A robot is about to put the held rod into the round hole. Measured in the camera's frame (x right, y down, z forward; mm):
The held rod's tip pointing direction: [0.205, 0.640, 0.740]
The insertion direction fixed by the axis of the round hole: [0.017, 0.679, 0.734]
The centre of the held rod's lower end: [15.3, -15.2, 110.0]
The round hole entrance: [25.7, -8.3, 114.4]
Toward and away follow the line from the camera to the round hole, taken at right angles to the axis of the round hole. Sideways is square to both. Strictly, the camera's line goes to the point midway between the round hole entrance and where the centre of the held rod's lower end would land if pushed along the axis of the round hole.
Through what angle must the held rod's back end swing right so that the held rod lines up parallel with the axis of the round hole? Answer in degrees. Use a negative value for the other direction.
10.1
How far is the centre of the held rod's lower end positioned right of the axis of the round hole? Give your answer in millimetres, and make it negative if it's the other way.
-10
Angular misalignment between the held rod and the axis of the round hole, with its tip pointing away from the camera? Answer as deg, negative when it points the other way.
4.3
